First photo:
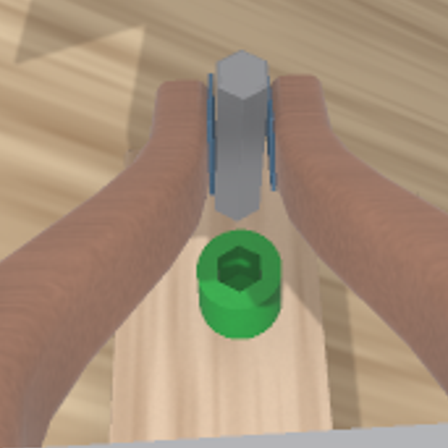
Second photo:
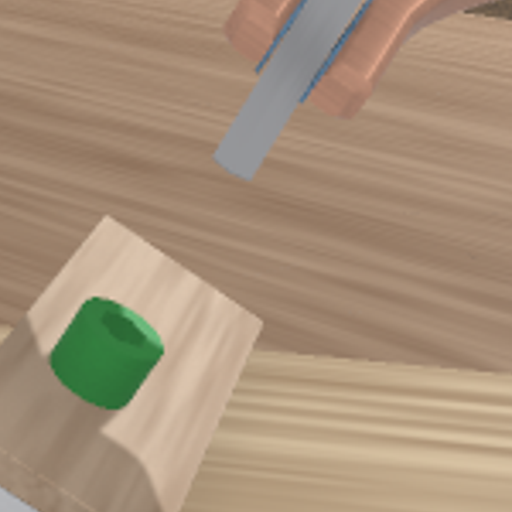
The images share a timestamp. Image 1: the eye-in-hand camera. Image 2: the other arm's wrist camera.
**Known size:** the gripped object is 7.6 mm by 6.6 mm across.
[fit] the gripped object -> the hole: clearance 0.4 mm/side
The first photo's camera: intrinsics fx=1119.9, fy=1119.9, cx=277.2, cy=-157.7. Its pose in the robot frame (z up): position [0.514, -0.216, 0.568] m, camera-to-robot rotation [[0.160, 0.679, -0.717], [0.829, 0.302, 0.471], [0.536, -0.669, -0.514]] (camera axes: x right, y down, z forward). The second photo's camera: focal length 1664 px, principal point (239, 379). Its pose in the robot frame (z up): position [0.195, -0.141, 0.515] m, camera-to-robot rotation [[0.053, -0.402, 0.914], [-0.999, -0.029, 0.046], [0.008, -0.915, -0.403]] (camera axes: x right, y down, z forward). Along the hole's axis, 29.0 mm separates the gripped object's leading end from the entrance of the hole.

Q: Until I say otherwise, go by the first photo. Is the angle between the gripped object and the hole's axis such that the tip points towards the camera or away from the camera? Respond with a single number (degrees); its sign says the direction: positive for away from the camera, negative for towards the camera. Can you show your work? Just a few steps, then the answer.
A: If it were straight, the gripped object would be seen about 33° from end-on
It's seen about 29° from end-on
Its rear end leans 33 - 29 = 4° towards the camera, so its tip points away from the camera
So: 4

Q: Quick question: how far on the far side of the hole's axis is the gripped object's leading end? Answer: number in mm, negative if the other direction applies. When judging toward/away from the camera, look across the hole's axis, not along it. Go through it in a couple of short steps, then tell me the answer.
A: The first photo: tip at (236, 199), hole at (239, 268)
The second photo: tip at (231, 167), hole at (123, 328)
Let g be the gap along the axis, d the offset away from the first photo's camera, and s the offset to the right in the first photo
s ≈ 0.0 mm
In the first photo it looks 9.5 mm out along the axis: 0.49 g + 0.87 d = 9.5
In the second photo it looks 28.5 mm out along the axis: 0.9 g - 0.44 d - 0.01 s = 28.5
Solving: g = 29.0 mm, d = -5.4 mm
So: -5.4

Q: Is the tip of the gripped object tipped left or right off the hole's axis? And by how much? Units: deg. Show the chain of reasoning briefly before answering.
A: Tip at (236, 199)
30 mm back along its center line: (242, 81)
If it were straight, that would be at (230, 67)
The difference has a component of 11.1 px right
At about 7.76 px/mm, that's 11.1 / 7.76 = 1.4 mm
Its rear end leans asin(1.4 / 30) = 3° that way, so its tip points left
So: left, 3°

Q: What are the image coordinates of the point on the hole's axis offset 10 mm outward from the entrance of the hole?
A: (237, 235)

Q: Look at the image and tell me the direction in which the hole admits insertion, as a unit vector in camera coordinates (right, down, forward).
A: [0.00, 0.77, 0.64]

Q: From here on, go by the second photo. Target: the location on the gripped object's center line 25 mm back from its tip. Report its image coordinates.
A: (321, 21)

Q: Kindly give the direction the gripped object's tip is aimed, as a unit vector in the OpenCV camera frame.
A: [-0.51, 0.78, 0.36]

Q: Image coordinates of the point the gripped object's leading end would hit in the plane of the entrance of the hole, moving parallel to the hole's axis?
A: (131, 315)

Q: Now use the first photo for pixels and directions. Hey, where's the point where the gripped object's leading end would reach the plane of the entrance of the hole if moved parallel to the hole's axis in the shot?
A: (241, 300)
